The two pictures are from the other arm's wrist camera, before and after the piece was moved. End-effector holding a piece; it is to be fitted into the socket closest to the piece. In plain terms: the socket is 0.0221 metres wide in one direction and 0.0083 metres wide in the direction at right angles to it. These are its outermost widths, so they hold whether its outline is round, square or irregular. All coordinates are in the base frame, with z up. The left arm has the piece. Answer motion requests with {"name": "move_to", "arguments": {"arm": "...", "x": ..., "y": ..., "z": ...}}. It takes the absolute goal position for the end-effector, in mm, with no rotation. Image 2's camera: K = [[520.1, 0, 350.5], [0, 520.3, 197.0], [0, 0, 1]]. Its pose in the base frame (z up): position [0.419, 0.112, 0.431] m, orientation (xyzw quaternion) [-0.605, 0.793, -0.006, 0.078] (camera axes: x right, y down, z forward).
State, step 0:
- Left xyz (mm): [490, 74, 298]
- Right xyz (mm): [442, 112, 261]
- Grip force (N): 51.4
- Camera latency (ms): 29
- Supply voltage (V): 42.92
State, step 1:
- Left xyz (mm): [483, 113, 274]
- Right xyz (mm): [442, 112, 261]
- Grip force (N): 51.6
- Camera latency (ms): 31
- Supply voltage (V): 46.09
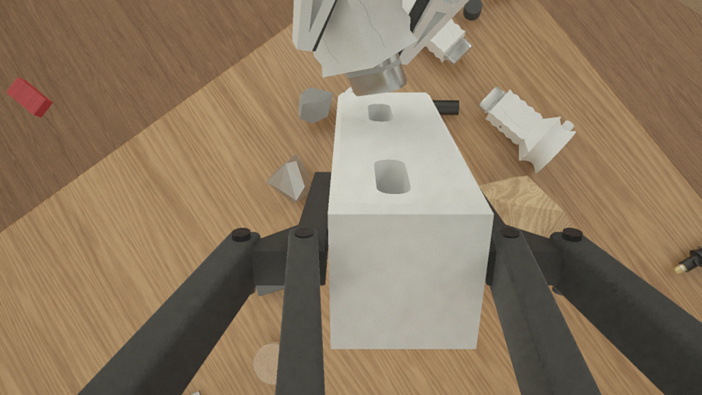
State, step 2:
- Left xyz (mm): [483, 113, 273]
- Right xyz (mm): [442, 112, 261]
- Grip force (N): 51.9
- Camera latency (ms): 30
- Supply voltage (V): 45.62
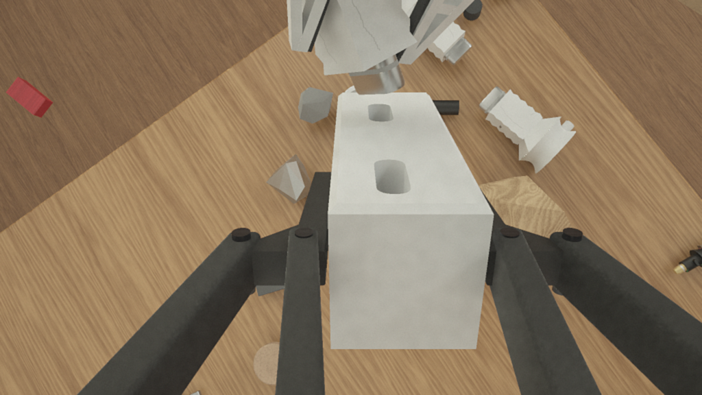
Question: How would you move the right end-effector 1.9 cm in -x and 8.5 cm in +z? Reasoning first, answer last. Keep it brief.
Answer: Now at [442, 112, 261]
Move by [-19, 0, 85]
x: 442 - 19 = 423
y: 112 + 0 = 112
z: 261 + 85 = 346
=> {"name": "move_to", "arguments": {"arm": "right", "x": 423, "y": 112, "z": 346}}
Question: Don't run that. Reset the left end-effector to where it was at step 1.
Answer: {"name": "move_to", "arguments": {"arm": "left", "x": 483, "y": 113, "z": 274}}
